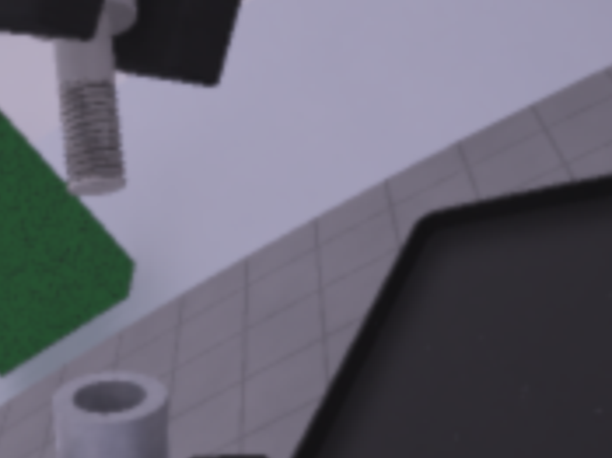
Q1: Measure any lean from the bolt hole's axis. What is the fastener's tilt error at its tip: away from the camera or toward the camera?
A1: The tip is off by 31° toward the camera.
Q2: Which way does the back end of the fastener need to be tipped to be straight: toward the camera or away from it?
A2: The back end needs to be tipped toward the camera.
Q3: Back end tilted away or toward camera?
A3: away
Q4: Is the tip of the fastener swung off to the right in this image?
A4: Yes.
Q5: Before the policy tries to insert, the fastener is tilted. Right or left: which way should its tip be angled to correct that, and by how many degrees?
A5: Left, 2 degrees
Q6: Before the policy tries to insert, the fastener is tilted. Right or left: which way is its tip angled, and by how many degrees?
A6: Right, 2 degrees
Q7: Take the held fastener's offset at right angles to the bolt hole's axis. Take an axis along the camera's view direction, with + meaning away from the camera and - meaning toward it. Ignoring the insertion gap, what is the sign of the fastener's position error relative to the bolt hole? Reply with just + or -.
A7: +
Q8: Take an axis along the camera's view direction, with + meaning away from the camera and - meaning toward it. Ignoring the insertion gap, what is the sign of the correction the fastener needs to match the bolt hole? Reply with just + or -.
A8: -
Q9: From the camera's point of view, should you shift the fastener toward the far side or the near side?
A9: The near side
